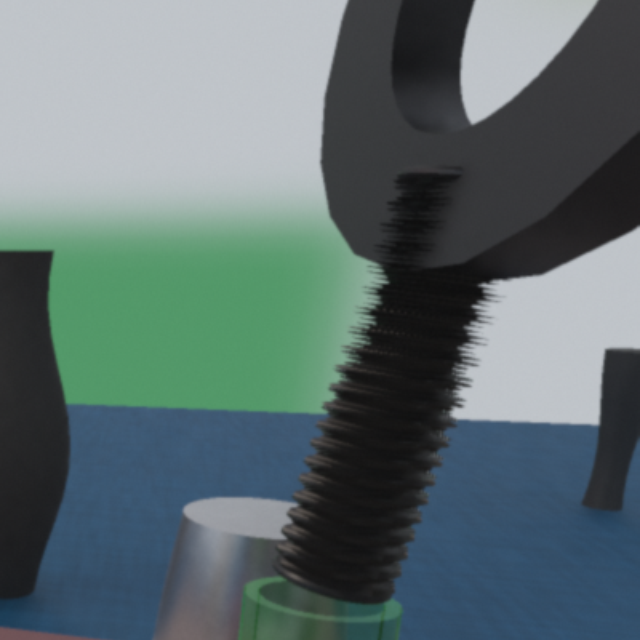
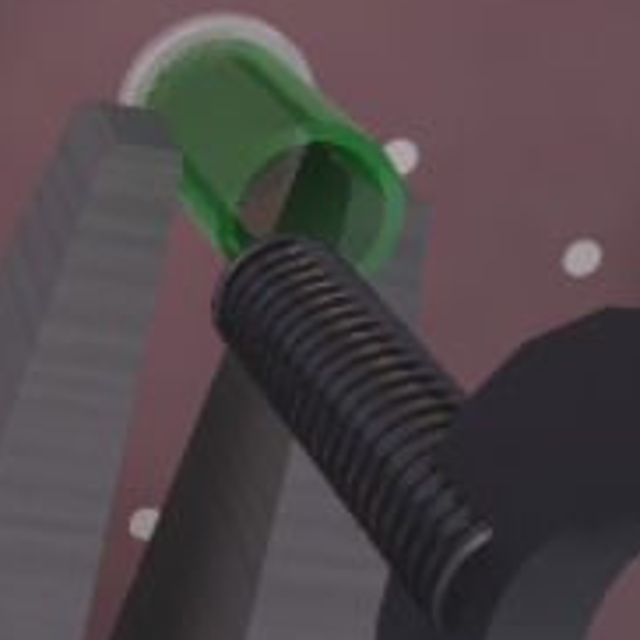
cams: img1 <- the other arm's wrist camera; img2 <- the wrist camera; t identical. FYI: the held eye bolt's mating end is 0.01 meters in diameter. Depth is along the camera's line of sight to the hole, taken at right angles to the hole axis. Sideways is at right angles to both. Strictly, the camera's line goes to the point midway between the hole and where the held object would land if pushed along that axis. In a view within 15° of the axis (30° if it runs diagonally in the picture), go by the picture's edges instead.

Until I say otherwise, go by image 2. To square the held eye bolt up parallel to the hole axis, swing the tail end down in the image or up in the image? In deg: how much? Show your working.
Leading end at (277, 291)
30 mm back along its center line: (489, 553)
If it were straight, that would be at (434, 495)
The difference has a component of 65.6 px down in the image
At about 16.56 px/mm, that's 65.6 / 16.56 = 4.0 mm
Its tail end leans asin(4.0 / 30) = 8° that way, so its leading end points up in the image
Answer: 8° up
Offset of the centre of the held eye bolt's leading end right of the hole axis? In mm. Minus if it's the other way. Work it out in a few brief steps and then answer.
Leading end at (277, 291), hole at (310, 215)
Gap along the axis ≈ 3.1 mm
Pushed straight in, it lands at (264, 275)
Its miss has a component of 41.2 px left
Scale that way ≈ 14.05 px/mm
Offset = 41.2 / 14.05 = 2.9 mm
Answer: -2.9
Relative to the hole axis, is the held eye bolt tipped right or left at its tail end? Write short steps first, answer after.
Leading end at (277, 291)
30 mm back along its center line: (489, 553)
If it were straight, that would be at (434, 495)
The difference has a component of 66.2 px right
At about 17.92 px/mm, that's 66.2 / 17.92 = 3.7 mm
Its tail end leans asin(3.7 / 30) = 7° that way, so its leading end points left
Answer: right
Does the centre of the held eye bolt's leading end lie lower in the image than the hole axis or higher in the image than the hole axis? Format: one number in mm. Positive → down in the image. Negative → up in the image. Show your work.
Leading end at (277, 291), hole at (310, 215)
Gap along the axis ≈ 3.1 mm
Pushed straight in, it lands at (264, 275)
Its miss has a component of 59.7 px down in the image
Scale that way ≈ 13.6 px/mm
Offset = 59.7 / 13.6 = 4.4 mm
Answer: 4.4
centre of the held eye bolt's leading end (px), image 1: (328, 581)
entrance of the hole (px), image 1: (320, 597)
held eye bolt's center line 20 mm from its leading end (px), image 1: (408, 353)
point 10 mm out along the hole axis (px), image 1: (333, 493)
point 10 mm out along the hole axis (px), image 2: (357, 265)
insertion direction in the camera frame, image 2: [-0.08, -0.36, 0.93]
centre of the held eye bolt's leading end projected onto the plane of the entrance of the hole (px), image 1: (324, 615)
